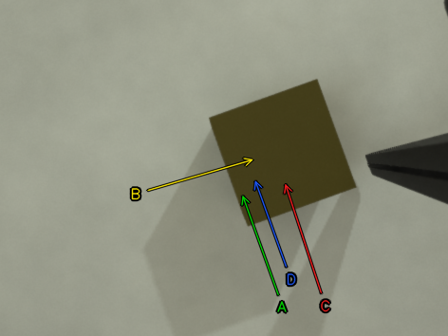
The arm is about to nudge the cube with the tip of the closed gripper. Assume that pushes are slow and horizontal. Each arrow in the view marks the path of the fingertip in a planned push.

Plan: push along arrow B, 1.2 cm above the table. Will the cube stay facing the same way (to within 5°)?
Yes.

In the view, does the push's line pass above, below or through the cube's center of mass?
Through it

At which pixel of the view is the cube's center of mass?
(275, 154)

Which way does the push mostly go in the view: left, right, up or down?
right

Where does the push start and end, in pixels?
From (147, 190) to (252, 159)
